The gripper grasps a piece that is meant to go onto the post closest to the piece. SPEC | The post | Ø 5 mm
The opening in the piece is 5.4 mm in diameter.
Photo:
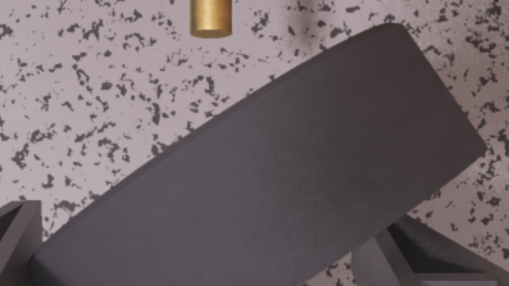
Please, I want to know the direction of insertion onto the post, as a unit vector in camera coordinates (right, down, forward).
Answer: [0.00, -1.00, 0.10]
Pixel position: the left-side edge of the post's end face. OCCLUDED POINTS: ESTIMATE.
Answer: [190, 34]
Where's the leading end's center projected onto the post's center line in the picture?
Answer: [211, 150]
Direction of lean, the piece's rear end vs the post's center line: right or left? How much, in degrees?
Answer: right, 33.1°
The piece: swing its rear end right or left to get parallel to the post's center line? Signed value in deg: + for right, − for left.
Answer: -33.1
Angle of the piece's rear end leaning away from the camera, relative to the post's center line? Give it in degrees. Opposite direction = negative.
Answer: -0.3
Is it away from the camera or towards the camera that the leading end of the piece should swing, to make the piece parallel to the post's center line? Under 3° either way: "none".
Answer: none
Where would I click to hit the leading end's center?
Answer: [212, 147]
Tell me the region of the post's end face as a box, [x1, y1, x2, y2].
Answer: [190, 29, 231, 38]
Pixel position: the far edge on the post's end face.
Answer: [211, 38]
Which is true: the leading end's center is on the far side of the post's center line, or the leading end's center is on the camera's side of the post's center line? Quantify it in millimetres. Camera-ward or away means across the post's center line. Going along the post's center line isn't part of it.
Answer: camera's side, 2.9 mm
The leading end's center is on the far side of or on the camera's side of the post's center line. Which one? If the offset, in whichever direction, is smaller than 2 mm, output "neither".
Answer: camera's side
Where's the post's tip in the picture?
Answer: [211, 34]
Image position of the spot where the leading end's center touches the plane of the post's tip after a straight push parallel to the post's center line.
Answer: [212, 28]
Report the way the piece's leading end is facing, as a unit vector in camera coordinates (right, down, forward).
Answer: [-0.55, -0.83, 0.10]
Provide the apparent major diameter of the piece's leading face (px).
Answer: 451 px
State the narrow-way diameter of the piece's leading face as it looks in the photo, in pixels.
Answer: 43 px
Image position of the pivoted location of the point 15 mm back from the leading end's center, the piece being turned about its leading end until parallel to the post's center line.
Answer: [212, 279]
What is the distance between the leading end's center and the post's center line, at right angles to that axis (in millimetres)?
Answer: 2.9 mm
